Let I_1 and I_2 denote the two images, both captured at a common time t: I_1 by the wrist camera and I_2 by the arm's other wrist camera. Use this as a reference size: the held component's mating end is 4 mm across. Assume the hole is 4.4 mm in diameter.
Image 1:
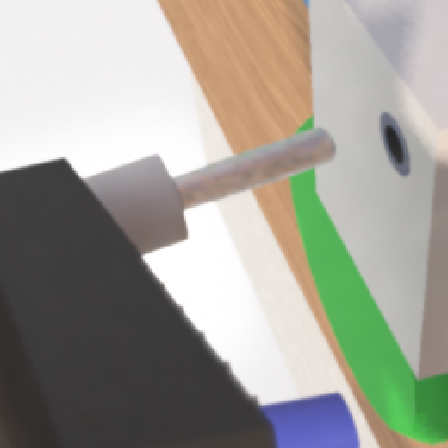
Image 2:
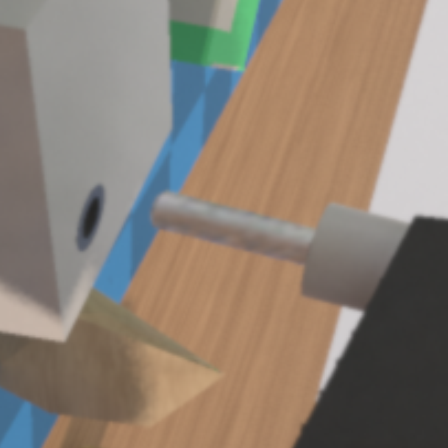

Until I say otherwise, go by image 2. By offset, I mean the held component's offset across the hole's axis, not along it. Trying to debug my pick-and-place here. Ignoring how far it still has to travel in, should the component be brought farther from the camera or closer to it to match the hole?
Closer
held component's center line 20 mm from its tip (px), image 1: (154, 202)
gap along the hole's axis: 6 mm
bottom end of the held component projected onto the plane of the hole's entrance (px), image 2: (100, 198)
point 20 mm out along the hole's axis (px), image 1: (209, 194)
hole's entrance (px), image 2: (90, 217)
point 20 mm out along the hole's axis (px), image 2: (279, 250)
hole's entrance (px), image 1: (394, 144)
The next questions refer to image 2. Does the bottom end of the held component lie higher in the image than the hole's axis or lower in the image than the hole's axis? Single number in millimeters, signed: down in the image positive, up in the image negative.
-2
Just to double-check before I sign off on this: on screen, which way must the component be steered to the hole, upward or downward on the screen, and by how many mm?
Downward, 2 mm
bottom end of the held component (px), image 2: (155, 207)
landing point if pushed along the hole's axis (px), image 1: (383, 128)
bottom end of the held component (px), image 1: (330, 142)
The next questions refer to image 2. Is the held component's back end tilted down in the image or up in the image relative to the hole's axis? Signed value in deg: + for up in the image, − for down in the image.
-4
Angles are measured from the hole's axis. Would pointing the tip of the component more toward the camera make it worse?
No
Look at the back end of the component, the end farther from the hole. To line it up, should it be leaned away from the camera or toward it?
Away
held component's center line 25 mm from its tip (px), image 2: (380, 265)
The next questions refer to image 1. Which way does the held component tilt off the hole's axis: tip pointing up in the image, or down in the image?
up
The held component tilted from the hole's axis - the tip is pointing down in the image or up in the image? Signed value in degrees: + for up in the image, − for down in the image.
4
